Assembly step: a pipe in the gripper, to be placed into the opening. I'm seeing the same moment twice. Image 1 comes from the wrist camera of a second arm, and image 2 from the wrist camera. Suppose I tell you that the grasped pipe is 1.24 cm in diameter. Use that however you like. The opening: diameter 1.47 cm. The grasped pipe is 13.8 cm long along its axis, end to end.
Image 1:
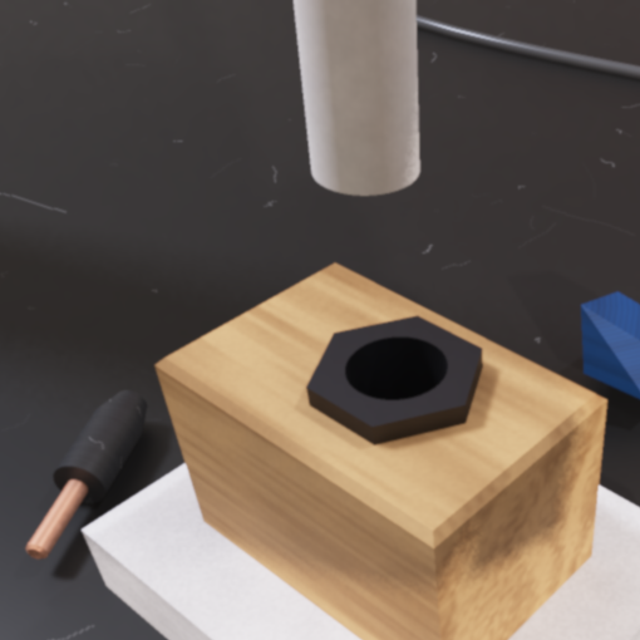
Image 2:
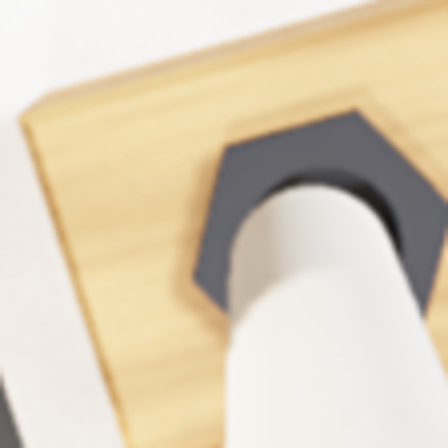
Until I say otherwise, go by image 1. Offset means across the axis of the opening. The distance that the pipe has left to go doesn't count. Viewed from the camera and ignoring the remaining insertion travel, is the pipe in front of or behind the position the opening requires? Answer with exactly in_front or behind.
in_front
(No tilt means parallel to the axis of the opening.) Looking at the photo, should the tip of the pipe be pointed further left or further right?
It should be pointed further right.
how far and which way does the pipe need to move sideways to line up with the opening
1.4 mm right
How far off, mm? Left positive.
1.4 mm
